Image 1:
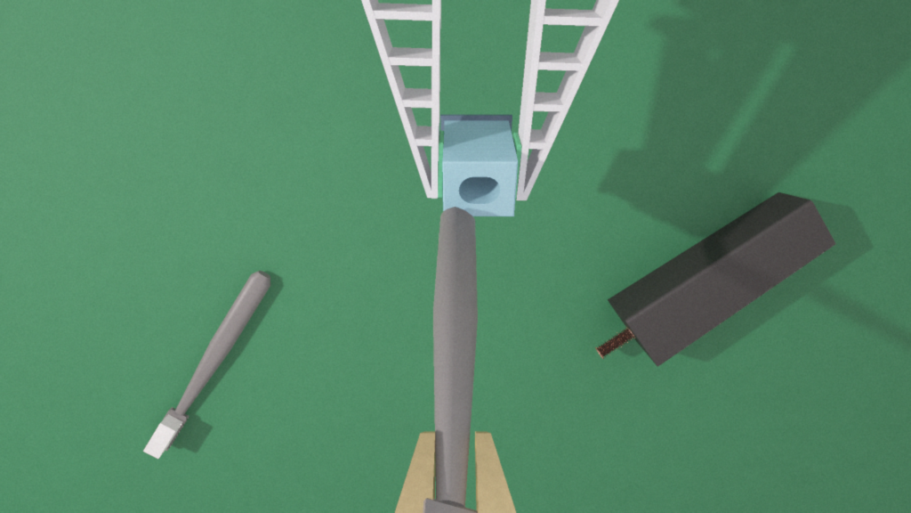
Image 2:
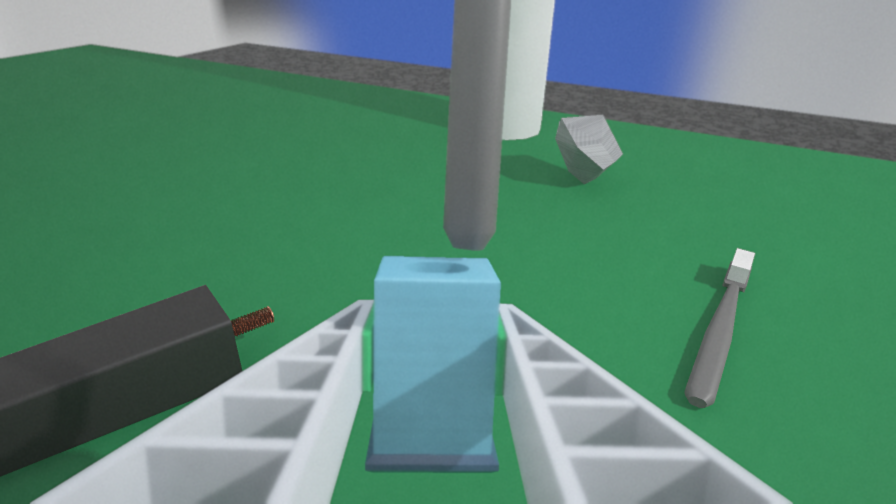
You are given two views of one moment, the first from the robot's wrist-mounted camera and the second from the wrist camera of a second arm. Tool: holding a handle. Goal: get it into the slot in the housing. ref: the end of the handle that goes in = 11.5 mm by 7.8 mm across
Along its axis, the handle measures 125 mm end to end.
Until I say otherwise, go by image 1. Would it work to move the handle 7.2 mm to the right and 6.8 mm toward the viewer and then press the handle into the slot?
Not yet. Turn the handle 25 degrees anticlockwise, as seen from its back end. Then make that move, and guide it straight in.

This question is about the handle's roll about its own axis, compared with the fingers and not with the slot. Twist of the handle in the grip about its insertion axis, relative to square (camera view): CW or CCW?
CW

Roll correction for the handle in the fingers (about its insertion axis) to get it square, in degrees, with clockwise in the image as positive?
-25°

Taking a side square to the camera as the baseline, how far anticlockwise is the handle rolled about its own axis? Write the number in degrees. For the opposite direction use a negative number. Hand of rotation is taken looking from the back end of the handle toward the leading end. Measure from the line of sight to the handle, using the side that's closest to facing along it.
-24
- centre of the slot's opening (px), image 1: (479, 190)
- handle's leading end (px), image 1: (458, 214)
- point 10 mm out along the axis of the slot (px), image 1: (480, 205)
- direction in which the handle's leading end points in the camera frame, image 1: [0.02, -0.58, 0.82]
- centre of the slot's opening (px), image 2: (436, 267)
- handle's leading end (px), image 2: (468, 247)
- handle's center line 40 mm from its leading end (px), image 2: (479, 54)
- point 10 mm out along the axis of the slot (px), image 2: (438, 218)
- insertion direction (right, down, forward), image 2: [-0.03, 0.98, 0.20]
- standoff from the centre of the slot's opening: 2.8 mm
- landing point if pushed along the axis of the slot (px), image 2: (467, 260)
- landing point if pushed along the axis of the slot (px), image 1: (458, 209)

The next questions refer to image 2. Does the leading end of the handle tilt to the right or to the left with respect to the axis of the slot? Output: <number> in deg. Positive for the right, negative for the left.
-1

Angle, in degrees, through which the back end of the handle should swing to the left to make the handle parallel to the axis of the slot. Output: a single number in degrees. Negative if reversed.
1
